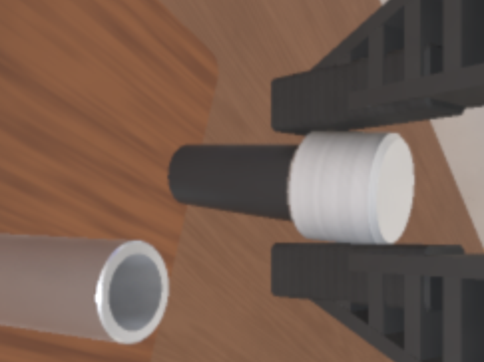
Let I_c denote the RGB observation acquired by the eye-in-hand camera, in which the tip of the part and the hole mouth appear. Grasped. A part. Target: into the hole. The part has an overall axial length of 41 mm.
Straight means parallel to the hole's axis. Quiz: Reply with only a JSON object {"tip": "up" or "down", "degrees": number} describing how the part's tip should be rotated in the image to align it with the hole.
{"tip": "down", "degrees": 4}

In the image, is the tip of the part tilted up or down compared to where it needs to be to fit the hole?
up

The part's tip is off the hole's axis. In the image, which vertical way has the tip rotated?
Up

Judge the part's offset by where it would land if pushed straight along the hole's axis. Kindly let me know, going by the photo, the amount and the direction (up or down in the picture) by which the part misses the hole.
Up, 21.9 mm

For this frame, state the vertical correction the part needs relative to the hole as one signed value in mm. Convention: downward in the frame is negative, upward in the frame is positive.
-21.9 mm

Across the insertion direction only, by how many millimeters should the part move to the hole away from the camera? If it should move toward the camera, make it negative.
-7.9 mm
